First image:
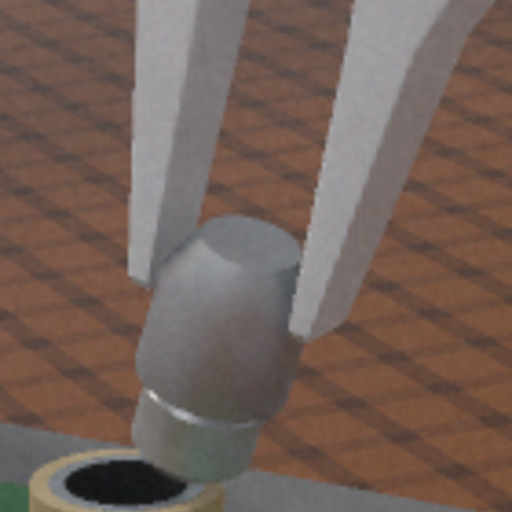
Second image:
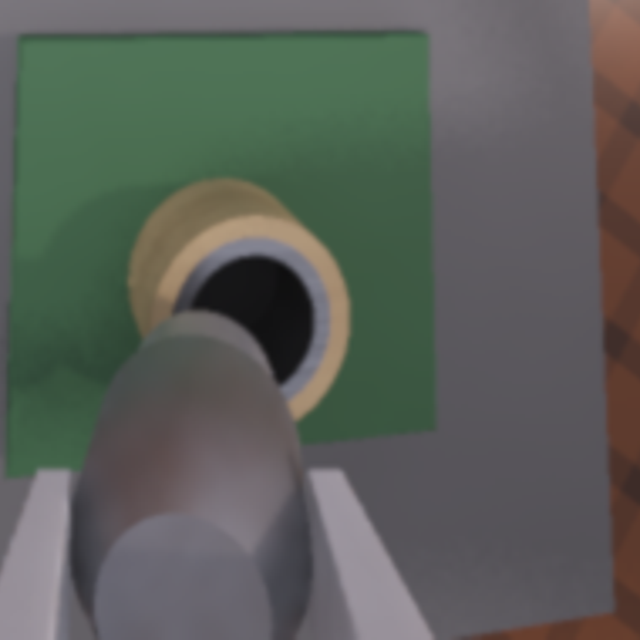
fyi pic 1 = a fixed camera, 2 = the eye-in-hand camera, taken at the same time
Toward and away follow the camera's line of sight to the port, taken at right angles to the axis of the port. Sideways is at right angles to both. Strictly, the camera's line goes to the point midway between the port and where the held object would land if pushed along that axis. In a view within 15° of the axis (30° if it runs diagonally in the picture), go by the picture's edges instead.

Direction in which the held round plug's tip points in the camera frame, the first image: [-0.13, 0.84, 0.53]
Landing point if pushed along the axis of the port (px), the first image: (187, 483)
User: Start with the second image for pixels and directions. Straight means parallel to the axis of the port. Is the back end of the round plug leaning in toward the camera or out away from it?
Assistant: toward
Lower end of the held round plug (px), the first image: (186, 460)
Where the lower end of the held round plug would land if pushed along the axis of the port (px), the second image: (194, 361)
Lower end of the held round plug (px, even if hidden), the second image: (202, 377)
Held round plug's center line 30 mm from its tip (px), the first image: (239, 282)
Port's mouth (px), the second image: (251, 325)
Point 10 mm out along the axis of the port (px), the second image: (279, 368)
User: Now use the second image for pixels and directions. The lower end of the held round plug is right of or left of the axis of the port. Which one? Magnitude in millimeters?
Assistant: Left, 8.5 mm
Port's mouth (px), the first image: (126, 483)
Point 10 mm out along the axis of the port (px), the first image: (124, 417)
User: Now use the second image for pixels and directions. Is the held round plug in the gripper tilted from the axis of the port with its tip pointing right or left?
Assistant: Right
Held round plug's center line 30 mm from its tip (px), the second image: (187, 554)
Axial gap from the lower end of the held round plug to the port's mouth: 3.6 mm
